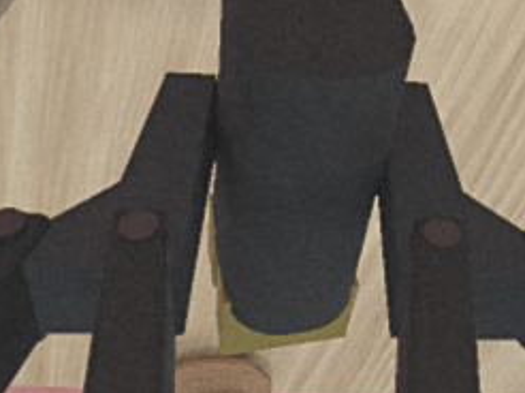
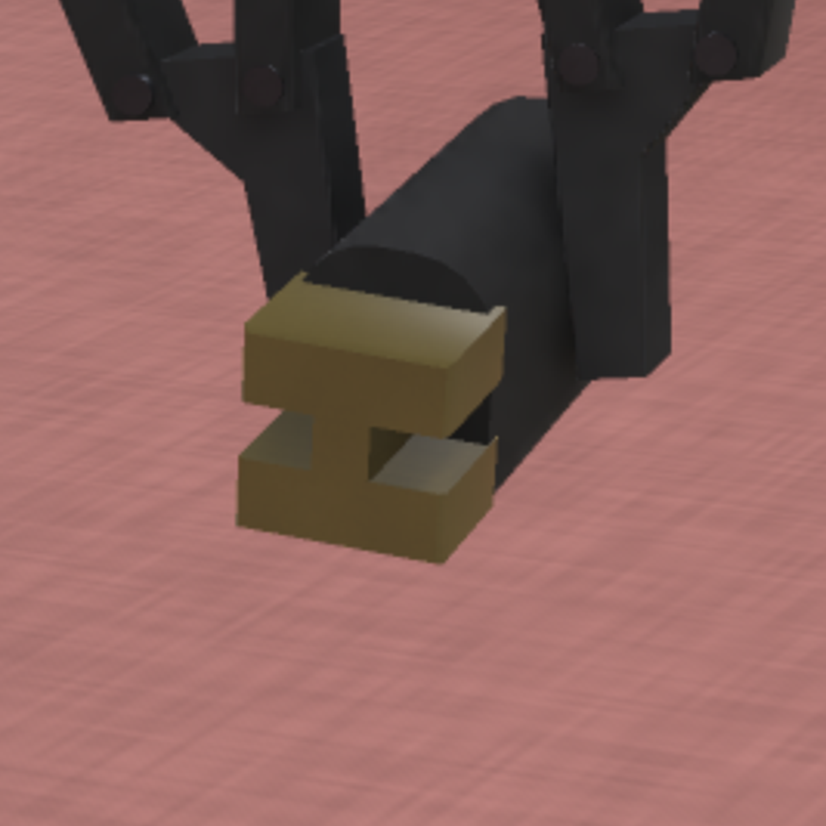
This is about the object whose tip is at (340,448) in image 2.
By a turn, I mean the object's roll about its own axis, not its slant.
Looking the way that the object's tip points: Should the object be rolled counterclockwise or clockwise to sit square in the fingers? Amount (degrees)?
12° clockwise
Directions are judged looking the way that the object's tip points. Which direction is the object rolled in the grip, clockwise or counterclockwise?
Counterclockwise
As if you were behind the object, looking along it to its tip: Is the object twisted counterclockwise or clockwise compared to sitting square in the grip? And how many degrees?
12° counterclockwise
